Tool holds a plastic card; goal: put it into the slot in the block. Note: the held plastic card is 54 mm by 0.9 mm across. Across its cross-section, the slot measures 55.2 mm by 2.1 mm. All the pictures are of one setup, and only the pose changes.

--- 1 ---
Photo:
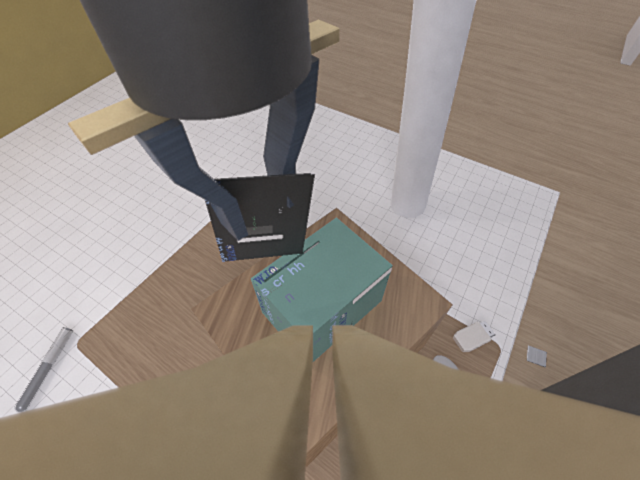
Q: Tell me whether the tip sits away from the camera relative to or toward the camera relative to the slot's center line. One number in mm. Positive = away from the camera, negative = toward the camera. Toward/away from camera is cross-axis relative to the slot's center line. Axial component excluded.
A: -13.0
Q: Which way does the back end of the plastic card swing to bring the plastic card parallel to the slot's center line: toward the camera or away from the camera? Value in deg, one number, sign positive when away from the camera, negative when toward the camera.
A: 7
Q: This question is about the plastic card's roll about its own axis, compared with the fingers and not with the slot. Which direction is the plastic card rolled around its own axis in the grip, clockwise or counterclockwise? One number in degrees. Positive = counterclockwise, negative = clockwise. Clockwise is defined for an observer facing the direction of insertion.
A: -32
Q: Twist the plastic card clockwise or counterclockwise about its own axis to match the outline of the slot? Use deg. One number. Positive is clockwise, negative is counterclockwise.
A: -31
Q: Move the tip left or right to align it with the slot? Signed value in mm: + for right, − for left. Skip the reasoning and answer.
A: 20.4
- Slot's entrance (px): (292, 260)

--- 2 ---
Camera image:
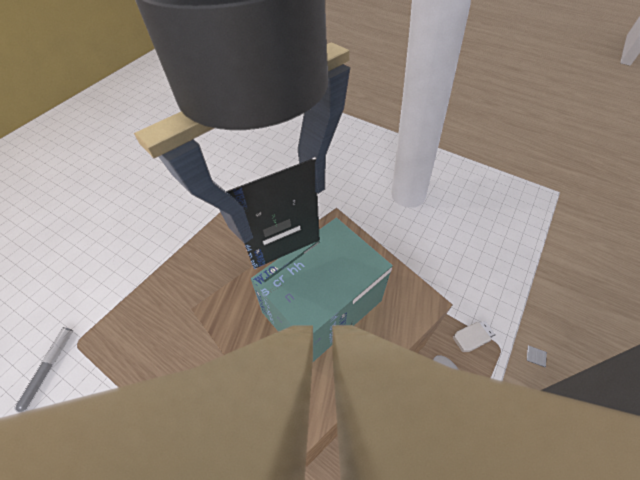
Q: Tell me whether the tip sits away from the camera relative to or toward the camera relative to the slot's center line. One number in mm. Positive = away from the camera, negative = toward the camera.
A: -1.1
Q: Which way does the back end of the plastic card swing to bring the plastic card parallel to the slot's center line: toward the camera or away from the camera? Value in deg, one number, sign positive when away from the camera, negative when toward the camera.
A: 2
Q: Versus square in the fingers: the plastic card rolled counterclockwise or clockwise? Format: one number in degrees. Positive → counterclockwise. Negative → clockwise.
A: -15
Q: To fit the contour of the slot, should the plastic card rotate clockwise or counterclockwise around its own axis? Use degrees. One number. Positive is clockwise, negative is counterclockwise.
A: -15
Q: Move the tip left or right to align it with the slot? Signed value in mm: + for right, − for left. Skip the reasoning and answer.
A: 3.4
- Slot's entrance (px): (292, 260)

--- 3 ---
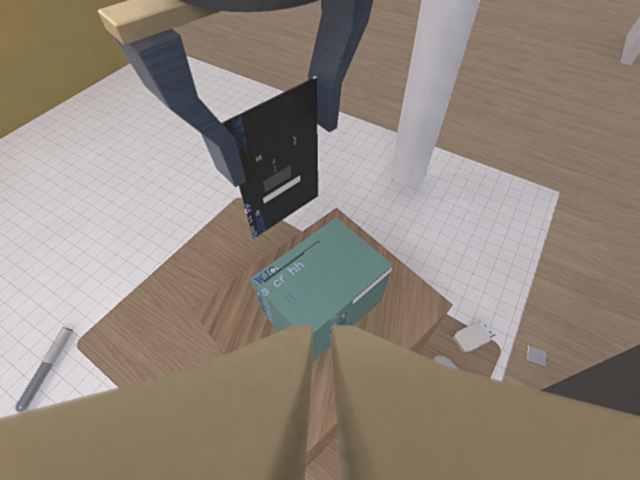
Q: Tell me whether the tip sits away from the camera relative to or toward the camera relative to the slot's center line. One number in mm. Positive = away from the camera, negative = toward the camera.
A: 0.0
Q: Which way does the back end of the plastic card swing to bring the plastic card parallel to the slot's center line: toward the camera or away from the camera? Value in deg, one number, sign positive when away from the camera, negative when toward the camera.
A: 0
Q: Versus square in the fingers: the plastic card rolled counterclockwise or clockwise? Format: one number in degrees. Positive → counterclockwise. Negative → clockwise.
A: 0
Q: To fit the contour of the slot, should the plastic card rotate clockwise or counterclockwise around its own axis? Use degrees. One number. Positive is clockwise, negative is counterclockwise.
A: 0
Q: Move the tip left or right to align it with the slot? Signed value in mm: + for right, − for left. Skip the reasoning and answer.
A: 0.0
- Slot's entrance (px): (292, 260)

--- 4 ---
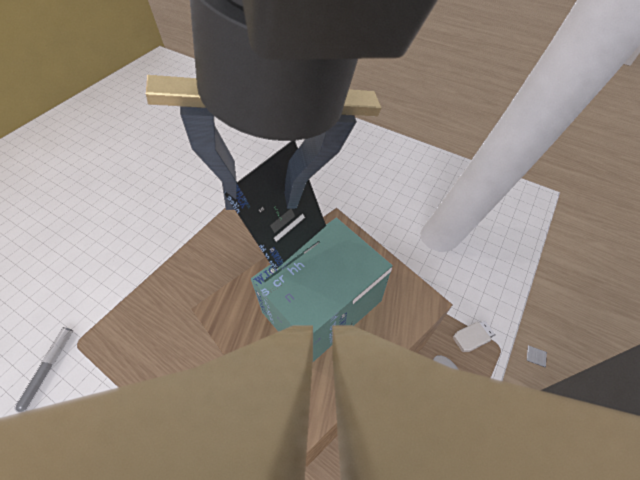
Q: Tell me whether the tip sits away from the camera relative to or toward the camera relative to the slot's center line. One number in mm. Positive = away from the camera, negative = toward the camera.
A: 6.3
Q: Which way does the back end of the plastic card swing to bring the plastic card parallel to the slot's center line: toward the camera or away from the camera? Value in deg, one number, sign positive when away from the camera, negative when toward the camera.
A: -3
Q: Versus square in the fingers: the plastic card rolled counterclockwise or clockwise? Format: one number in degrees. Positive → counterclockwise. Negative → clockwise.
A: 28
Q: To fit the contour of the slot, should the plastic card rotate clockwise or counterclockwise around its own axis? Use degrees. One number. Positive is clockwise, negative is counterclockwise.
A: 0
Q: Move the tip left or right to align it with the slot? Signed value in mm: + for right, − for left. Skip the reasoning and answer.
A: -7.4
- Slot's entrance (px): (292, 260)

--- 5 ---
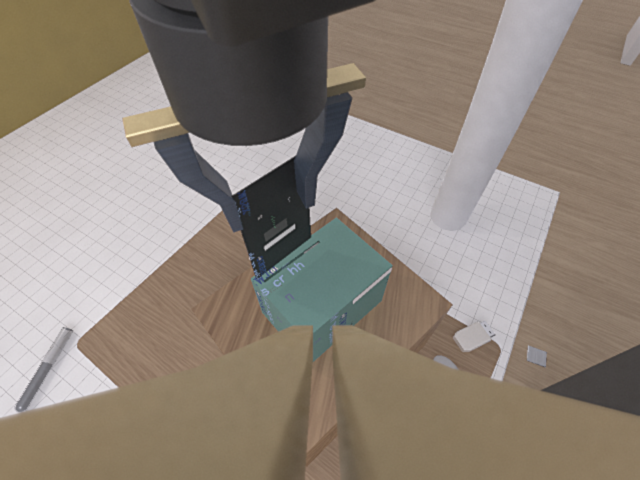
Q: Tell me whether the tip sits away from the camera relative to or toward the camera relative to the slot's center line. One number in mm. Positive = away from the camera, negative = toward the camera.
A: -2.6
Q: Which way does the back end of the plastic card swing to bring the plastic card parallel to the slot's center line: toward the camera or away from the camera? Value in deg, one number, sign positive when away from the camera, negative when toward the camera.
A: -1
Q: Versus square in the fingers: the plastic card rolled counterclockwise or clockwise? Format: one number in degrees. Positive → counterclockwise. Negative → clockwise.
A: 21
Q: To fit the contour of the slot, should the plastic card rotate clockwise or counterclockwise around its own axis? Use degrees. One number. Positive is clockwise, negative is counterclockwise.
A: 2
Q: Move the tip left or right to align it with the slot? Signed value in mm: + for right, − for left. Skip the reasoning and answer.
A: 5.7
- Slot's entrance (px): (292, 260)

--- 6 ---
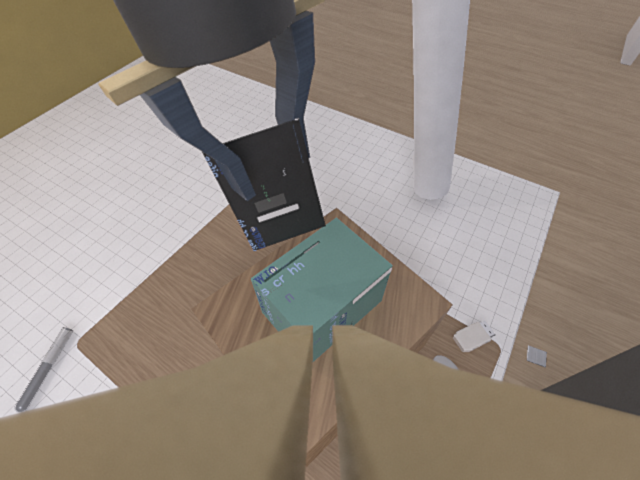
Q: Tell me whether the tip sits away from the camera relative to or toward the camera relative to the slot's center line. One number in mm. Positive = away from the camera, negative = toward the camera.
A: -0.6
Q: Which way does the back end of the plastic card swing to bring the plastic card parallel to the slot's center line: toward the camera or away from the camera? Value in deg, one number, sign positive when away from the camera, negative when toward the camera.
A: -7
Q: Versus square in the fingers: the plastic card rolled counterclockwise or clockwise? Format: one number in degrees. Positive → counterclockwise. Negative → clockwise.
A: -24
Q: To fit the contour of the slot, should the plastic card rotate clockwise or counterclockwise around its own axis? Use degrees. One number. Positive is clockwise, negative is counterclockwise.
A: -24
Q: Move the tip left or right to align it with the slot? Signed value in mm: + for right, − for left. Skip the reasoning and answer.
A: 0.0
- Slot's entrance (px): (292, 260)

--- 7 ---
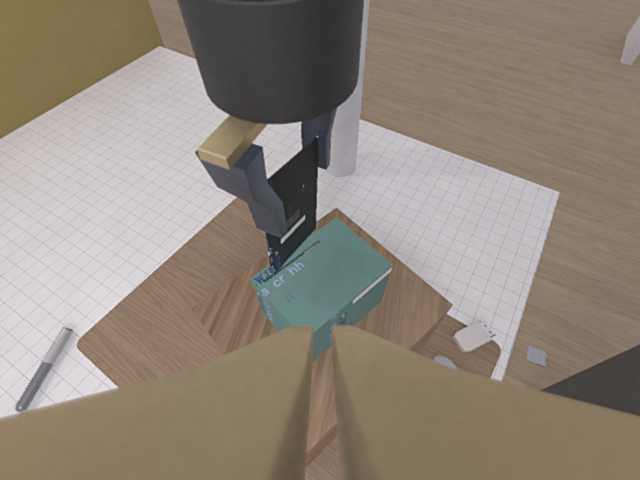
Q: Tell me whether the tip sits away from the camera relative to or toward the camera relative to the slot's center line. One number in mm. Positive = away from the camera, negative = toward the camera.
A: -1.5
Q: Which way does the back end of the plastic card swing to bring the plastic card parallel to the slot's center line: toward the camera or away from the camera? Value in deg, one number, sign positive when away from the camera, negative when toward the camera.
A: -3
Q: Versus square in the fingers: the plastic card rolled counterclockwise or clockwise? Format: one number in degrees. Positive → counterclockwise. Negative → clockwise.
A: -9
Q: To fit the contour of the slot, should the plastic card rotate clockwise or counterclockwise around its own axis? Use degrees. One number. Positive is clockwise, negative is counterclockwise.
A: 14
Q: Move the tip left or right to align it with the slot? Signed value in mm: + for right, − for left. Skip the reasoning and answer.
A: -2.5
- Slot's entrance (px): (292, 260)

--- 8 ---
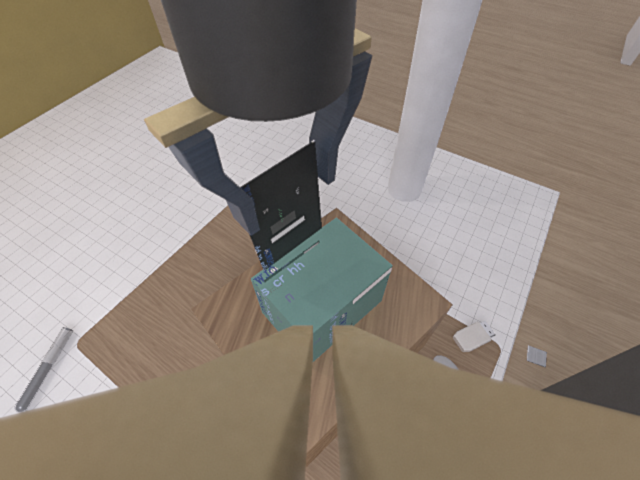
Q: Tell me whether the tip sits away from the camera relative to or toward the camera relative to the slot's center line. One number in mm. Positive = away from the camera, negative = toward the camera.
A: -3.0
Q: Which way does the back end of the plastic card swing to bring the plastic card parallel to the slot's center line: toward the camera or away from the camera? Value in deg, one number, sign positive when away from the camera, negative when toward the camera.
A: 3
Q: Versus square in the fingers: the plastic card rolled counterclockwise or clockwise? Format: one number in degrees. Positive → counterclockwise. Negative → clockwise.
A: -1
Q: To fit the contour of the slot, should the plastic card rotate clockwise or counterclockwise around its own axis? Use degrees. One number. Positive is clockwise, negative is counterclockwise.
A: -1
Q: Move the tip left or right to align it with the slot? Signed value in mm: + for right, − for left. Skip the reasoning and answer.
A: -1.8
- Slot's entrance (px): (292, 260)
